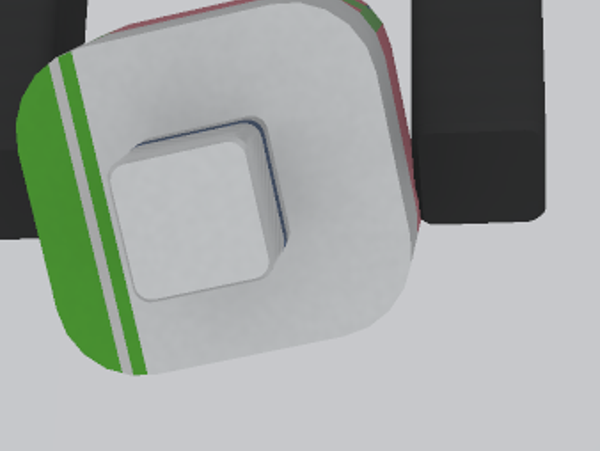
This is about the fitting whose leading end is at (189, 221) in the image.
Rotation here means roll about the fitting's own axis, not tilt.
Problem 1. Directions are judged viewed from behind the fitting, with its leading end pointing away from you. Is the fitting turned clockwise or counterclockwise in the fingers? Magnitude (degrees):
Clockwise, 10°
